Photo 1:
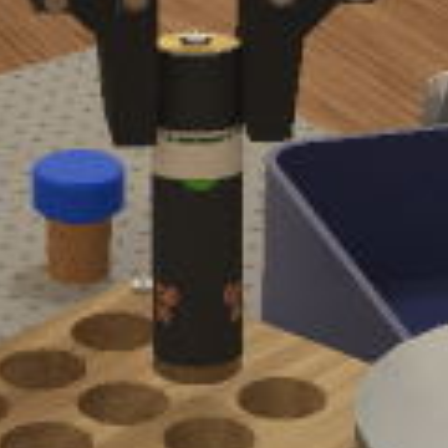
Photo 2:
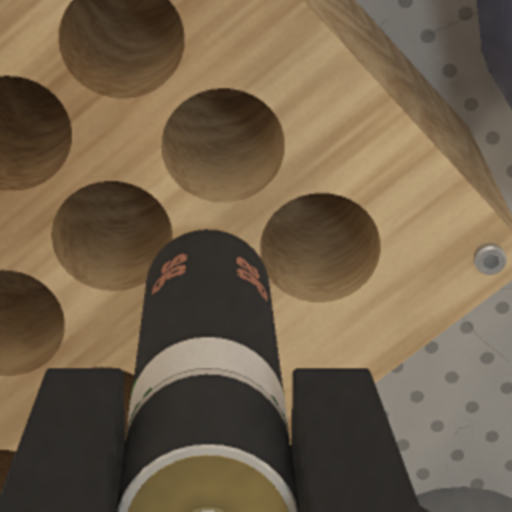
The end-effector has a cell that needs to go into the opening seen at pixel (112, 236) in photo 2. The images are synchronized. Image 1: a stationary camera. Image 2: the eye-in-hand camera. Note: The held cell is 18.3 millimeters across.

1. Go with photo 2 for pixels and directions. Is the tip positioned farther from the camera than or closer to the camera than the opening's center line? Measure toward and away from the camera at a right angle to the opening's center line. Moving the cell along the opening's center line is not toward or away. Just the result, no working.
Farther
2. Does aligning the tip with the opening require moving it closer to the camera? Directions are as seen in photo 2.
Yes
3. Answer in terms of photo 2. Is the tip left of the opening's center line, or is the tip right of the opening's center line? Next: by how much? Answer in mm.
15.0 mm right
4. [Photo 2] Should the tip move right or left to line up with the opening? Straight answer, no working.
Left
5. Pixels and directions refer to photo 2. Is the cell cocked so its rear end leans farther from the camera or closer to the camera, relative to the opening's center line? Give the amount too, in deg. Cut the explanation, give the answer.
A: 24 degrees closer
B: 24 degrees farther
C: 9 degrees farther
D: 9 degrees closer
D
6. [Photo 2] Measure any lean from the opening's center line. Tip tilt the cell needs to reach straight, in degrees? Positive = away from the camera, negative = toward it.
-9°
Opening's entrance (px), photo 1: x=123, y=403
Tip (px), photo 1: x=198, y=354
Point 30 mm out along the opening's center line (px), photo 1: x=124, y=271
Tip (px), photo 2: x=207, y=288
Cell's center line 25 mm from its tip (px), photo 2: x=207, y=361
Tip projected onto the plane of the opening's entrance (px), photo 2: x=207, y=250
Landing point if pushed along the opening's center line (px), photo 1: x=197, y=404
